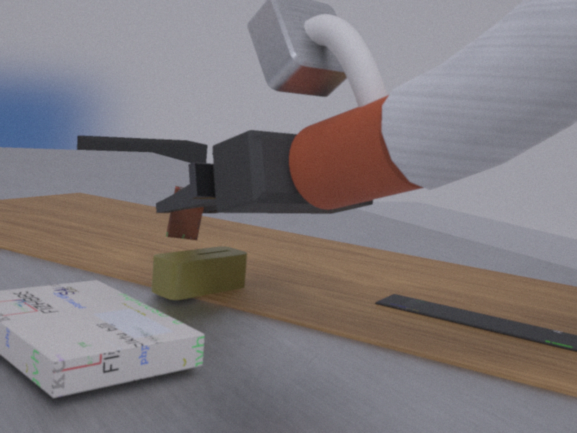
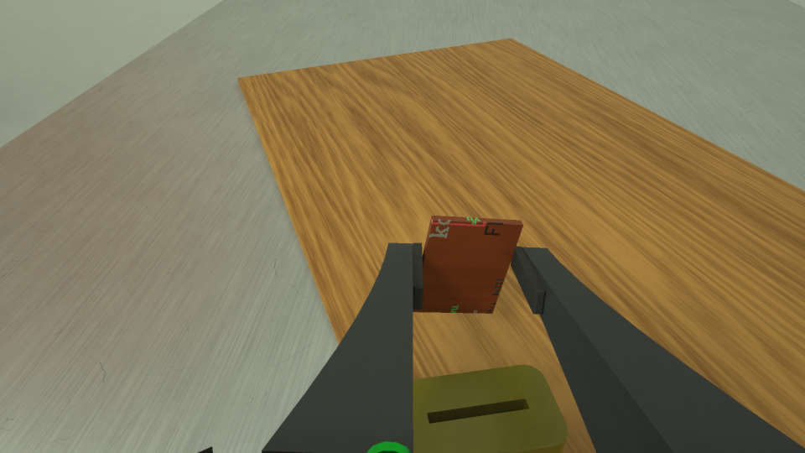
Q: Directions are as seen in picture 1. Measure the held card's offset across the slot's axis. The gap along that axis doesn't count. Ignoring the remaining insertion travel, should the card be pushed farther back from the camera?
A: No.
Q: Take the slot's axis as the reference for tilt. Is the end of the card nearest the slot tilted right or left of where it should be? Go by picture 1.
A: left
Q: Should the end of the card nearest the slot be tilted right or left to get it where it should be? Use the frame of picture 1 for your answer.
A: right
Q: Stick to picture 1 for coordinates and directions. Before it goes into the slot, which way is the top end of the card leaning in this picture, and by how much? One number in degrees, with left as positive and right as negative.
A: -7°
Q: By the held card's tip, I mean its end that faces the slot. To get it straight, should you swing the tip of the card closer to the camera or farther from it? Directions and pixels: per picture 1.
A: farther
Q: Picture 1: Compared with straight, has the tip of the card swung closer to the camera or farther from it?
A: closer
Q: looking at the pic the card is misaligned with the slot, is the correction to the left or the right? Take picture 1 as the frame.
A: to the right
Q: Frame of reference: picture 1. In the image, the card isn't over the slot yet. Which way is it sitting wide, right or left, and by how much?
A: Left, 20.2 mm
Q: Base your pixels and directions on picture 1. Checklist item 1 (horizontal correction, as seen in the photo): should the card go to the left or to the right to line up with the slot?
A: Right
